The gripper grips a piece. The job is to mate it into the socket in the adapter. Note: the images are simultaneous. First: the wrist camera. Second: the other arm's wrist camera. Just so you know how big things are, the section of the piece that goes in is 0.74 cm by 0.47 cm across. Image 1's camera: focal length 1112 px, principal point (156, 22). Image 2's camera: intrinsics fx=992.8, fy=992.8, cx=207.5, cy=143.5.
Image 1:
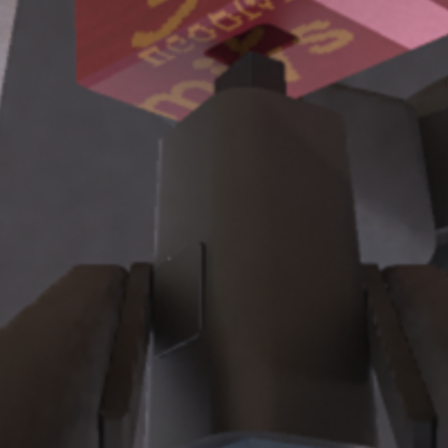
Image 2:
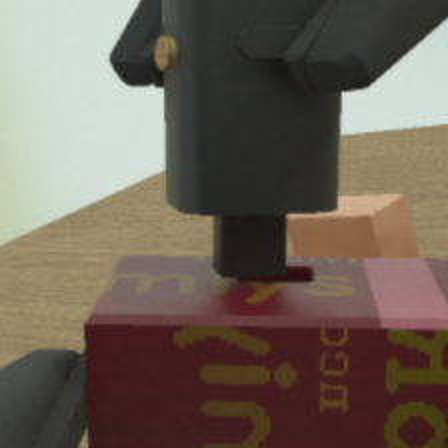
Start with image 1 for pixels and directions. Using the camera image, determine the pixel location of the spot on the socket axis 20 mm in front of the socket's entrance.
(270, 233)
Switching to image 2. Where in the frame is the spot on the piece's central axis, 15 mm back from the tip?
(250, 137)
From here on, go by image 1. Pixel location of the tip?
(248, 71)
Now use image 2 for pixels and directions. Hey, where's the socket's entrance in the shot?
(274, 273)
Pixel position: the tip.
(249, 272)
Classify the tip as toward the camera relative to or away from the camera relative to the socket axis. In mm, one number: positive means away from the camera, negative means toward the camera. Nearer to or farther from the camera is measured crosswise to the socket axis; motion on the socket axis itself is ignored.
-2.7
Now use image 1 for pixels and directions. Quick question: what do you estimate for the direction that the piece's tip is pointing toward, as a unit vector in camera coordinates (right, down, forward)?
[0.02, -0.84, 0.55]
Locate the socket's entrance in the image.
(251, 46)
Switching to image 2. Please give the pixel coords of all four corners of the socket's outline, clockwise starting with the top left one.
(238, 265), (311, 266), (313, 282), (236, 281)
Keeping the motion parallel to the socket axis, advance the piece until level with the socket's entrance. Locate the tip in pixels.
(249, 280)
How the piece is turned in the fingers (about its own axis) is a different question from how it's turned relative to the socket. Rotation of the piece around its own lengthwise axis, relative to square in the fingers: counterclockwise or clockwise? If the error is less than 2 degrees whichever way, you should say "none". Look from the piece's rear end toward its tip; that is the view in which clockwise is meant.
clockwise
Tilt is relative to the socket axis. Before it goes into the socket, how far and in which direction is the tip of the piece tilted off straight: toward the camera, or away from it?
6° toward the camera
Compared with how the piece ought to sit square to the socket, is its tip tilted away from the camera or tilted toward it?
Toward it
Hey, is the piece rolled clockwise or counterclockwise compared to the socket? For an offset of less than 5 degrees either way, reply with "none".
counterclockwise
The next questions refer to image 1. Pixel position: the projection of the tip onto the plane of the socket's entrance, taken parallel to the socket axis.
(248, 63)
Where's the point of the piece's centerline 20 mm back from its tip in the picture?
(253, 249)
